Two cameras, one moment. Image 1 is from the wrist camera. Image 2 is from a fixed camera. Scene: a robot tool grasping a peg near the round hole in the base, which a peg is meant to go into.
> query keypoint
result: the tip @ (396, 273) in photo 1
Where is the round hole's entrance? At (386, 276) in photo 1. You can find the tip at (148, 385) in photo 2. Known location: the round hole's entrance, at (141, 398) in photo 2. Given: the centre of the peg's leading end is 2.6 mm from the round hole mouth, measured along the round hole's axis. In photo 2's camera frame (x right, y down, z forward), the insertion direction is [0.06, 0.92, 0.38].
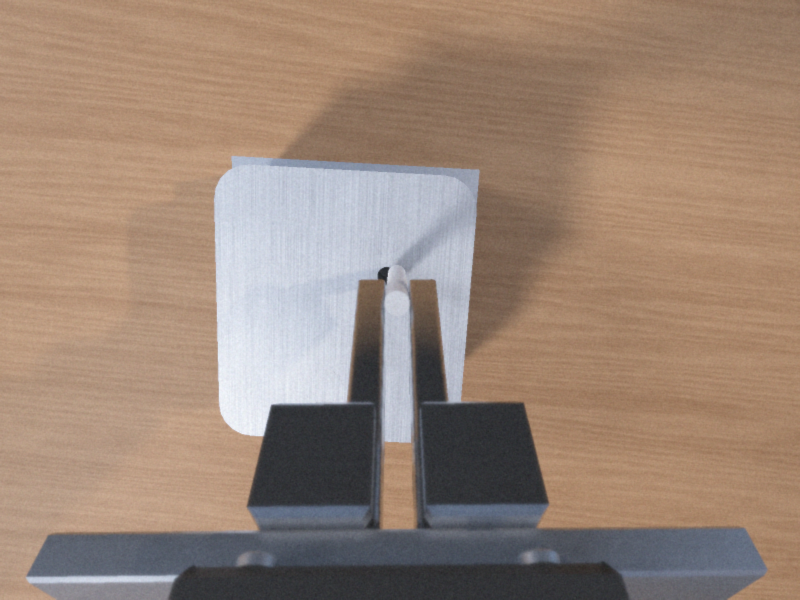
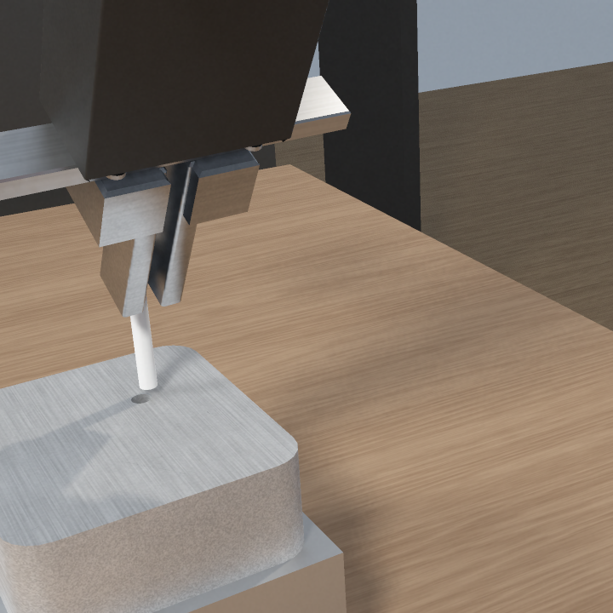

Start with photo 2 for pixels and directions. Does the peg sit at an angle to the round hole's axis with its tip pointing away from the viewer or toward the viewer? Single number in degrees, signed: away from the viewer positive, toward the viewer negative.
0

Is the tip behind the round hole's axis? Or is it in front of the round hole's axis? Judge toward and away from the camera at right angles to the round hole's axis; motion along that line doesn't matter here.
behind

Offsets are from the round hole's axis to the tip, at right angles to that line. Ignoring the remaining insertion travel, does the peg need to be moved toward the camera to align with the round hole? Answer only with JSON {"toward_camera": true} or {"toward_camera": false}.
{"toward_camera": true}

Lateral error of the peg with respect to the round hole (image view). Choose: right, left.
Right

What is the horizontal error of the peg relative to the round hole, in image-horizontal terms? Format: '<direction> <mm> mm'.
right 2.4 mm

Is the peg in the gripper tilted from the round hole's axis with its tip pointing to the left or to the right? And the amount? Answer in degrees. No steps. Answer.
0 degrees
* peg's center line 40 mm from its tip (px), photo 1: (397, 300)
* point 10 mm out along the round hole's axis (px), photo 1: (385, 281)
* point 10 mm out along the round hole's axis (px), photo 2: (137, 366)
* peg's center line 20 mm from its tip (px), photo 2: (140, 320)
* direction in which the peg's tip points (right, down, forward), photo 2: [0.06, 0.92, 0.38]
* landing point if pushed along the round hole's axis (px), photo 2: (149, 394)
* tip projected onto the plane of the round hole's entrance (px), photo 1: (396, 272)
